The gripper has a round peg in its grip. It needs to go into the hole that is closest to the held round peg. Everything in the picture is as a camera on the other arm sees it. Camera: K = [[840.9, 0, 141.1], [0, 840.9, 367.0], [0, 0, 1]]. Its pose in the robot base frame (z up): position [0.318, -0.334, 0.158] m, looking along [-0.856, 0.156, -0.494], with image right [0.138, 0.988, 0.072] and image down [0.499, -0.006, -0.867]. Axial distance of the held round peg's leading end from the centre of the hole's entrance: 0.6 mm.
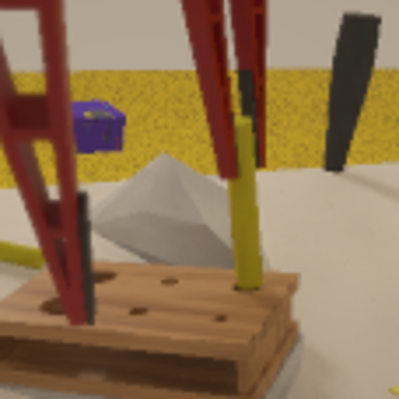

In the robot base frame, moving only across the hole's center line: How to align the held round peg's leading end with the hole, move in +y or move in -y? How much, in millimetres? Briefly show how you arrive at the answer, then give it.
Move right ≈ -1.3 mm, along [0.23, 0.96, 0.16]
Move away from the camera ≈ -2.0 mm, along [-0.97, 0.24, -0.05]
y: -1.3 × 0.96 + -2.0 × 0.24 = -1.7 mm
Final answer: -y, 1.7 mm
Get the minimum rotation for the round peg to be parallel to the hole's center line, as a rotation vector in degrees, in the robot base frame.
[-4, -4, -1]
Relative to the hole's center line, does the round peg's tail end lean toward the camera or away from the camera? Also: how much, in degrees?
Toward, 5°
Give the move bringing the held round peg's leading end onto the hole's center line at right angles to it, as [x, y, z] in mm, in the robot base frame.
[1.7, -1.7, -0.1]
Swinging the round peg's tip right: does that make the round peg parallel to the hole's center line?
No
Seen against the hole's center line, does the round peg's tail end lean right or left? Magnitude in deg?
Left, 3°
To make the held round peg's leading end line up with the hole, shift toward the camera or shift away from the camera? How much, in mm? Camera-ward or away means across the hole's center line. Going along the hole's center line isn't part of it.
Hard to tell from this view: somewhere between 12.0 mm toward and 3.0 mm away. A closer look or another angle would help.
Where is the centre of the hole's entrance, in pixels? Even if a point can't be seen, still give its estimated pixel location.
(246, 287)
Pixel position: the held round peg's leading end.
(249, 283)
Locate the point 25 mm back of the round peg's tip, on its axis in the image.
(244, 216)
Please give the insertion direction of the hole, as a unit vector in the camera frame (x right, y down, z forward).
[0.08, 0.90, 0.44]
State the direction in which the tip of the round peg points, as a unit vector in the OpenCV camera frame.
[0.14, 0.86, 0.50]
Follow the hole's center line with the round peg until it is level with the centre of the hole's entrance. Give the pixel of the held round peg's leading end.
(249, 284)
